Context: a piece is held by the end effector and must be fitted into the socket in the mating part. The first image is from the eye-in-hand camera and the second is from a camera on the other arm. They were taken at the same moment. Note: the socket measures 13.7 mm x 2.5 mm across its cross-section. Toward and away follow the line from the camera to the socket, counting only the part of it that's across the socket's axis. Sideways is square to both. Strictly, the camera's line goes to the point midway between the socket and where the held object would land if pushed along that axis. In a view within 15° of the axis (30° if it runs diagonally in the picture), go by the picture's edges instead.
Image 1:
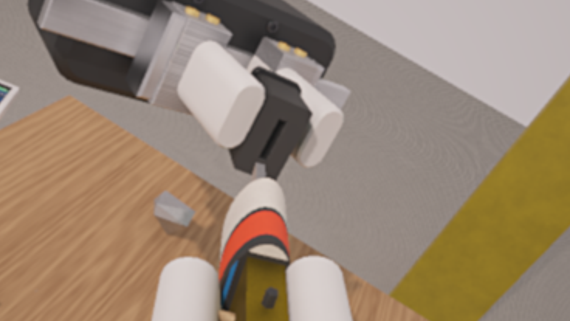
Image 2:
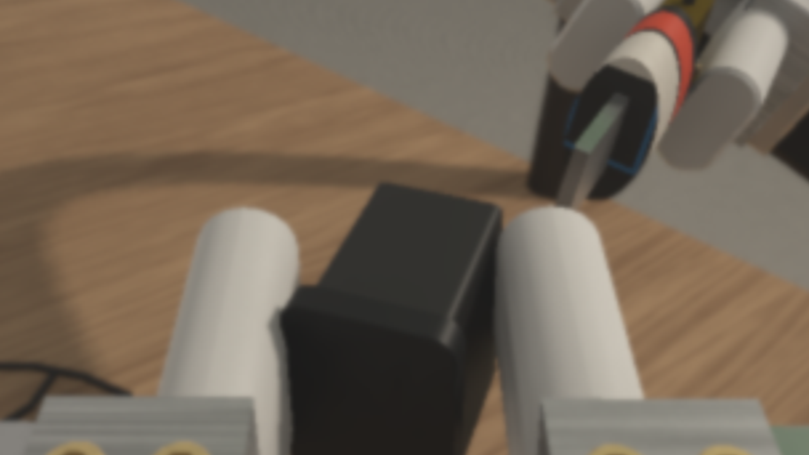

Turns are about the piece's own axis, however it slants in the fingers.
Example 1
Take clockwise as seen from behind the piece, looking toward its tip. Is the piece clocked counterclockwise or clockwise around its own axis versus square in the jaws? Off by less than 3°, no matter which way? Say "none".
Clockwise

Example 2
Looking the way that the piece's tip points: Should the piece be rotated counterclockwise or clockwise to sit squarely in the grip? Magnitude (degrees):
Counterclockwise, 16°

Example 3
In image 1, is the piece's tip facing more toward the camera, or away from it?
Away
